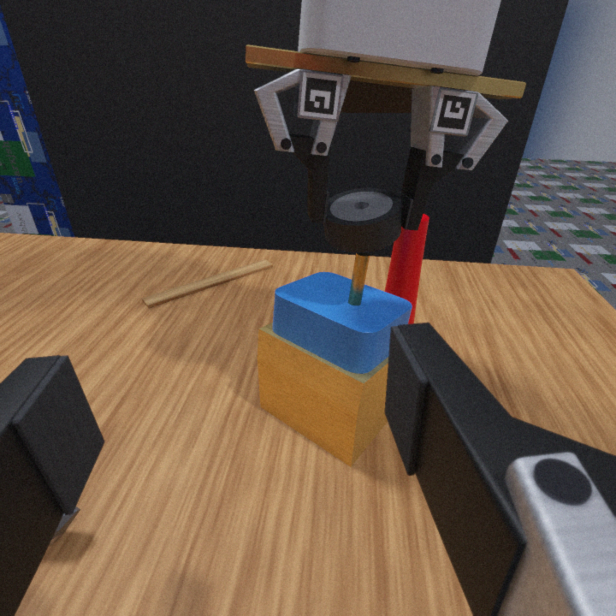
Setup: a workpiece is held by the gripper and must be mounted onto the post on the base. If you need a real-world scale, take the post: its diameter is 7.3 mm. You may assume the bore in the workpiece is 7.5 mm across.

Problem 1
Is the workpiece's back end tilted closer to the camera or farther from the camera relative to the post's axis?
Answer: closer
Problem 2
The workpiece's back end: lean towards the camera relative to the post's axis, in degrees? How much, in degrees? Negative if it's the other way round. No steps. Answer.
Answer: 17
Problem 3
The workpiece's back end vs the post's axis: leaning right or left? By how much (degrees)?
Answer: left, 12°
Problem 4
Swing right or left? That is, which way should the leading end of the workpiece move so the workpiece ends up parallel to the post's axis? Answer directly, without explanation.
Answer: left
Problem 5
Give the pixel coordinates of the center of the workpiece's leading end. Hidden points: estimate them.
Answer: [362, 232]
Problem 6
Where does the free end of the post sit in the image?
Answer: [362, 253]
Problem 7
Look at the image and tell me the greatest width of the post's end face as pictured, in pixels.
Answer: 14 px
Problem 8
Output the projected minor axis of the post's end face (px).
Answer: 4 px
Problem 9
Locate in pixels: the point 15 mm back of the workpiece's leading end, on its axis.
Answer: [361, 205]
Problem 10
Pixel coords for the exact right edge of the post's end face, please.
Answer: [369, 255]
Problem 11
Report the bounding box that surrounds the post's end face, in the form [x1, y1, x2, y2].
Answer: [356, 251, 369, 256]
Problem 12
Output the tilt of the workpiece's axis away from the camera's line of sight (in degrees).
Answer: 59°
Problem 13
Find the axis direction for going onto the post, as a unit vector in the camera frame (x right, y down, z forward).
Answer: [-0.10, 0.89, 0.44]
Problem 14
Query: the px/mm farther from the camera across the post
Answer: 0.6
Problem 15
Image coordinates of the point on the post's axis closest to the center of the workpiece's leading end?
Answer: [366, 232]
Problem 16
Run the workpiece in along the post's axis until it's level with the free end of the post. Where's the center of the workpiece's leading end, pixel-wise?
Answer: [359, 254]
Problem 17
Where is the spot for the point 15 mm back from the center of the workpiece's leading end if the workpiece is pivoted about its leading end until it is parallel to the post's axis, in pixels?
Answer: [367, 203]
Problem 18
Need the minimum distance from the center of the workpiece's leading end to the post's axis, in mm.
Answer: 2.9 mm
